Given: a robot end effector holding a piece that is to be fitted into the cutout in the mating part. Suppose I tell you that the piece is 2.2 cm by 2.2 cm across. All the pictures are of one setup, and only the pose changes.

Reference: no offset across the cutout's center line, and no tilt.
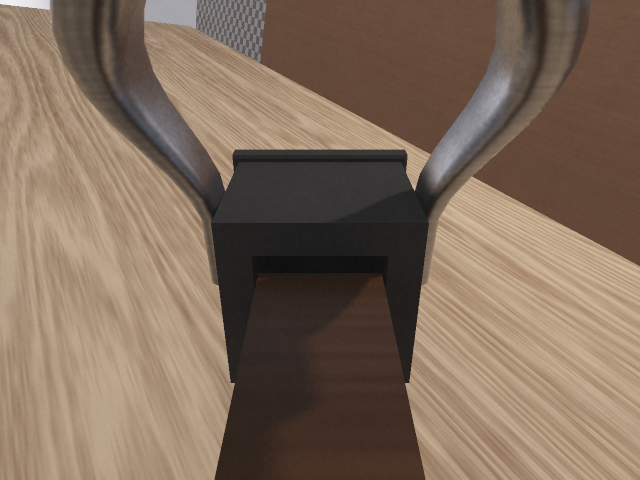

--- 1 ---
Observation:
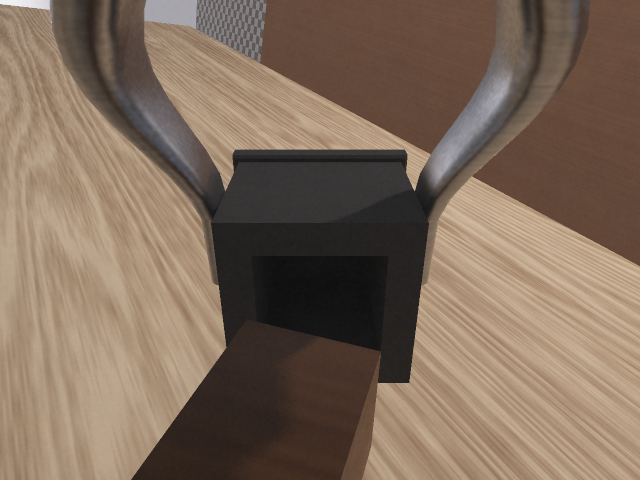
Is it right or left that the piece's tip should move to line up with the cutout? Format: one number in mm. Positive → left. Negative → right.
-1.5
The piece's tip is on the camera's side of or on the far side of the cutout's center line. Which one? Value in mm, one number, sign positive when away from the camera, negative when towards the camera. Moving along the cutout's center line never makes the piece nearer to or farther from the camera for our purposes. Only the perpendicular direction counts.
2.4
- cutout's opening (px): (319, 311)
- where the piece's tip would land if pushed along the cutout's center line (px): (312, 320)

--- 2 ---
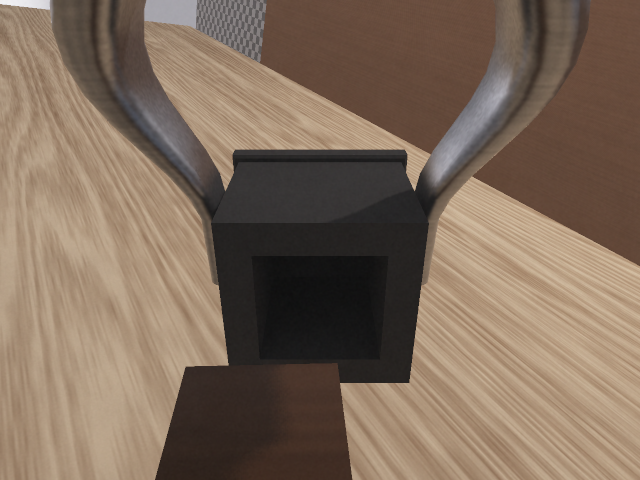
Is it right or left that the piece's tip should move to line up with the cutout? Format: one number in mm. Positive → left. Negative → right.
-8.4
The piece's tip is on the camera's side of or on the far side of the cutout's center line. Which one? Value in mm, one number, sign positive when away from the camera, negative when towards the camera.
4.1
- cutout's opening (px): (319, 311)
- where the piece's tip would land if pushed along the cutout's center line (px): (276, 324)

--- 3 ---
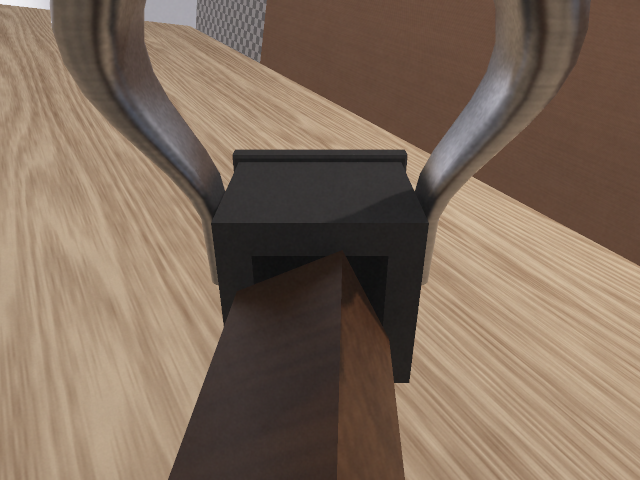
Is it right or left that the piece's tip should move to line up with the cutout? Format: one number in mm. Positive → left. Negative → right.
-1.1
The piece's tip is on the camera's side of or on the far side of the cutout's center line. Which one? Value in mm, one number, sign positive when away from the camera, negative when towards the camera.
0.0
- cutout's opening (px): (319, 311)
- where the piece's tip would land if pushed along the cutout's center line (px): (314, 311)

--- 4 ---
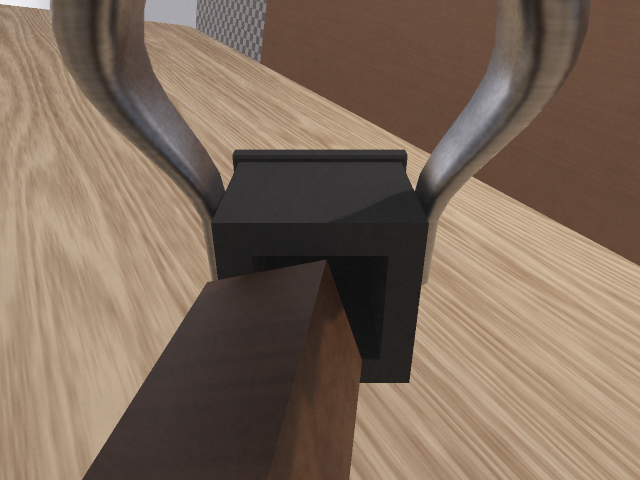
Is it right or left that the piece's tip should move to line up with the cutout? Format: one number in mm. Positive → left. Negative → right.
-6.2
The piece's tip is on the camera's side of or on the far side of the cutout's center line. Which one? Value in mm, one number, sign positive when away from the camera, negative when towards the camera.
-3.1
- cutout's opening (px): (319, 311)
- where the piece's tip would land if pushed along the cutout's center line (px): (288, 296)

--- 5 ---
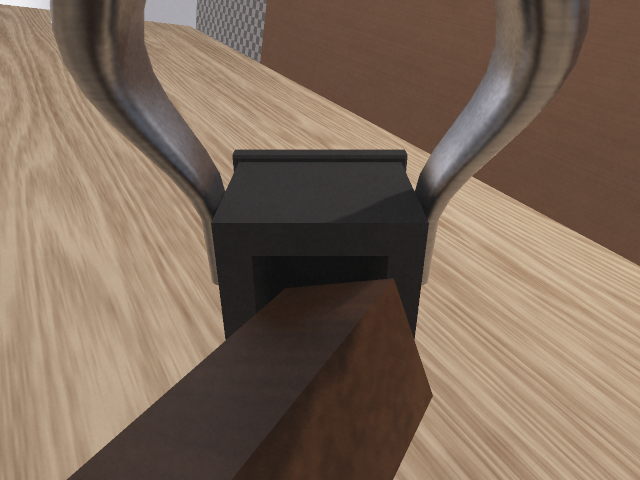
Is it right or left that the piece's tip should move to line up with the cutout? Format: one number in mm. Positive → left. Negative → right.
6.3
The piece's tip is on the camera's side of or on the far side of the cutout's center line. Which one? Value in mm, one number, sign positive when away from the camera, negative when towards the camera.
-1.8
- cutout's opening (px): (319, 311)
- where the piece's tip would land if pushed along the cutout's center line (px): (352, 302)

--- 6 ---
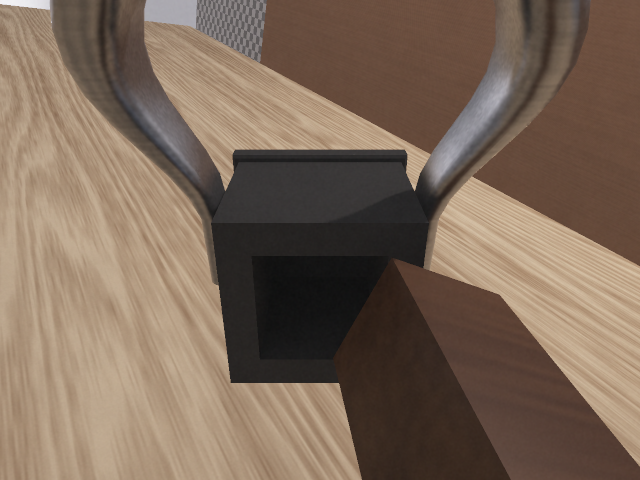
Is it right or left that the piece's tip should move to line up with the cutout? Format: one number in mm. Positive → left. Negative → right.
17.1
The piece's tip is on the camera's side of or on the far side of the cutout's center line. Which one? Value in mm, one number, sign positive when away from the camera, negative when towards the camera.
-0.9
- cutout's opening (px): (319, 311)
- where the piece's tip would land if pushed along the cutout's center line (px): (407, 296)
